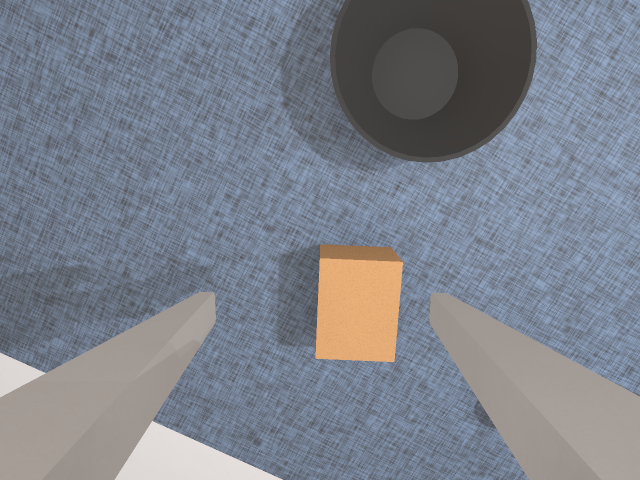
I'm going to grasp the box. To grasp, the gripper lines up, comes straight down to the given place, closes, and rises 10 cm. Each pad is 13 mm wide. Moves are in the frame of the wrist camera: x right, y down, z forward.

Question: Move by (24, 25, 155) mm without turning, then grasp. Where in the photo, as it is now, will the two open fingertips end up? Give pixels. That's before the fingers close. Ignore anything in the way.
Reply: (298, 304) and (405, 304)

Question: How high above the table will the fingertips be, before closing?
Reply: 41 mm

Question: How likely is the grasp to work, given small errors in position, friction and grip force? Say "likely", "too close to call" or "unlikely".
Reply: likely

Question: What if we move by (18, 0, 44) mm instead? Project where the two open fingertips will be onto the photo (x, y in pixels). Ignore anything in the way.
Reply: (274, 291) and (441, 292)

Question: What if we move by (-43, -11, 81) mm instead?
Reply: (180, 264) and (320, 264)

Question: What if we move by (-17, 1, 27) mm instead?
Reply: (194, 298) and (376, 299)

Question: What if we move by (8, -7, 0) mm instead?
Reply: (236, 289) and (451, 290)
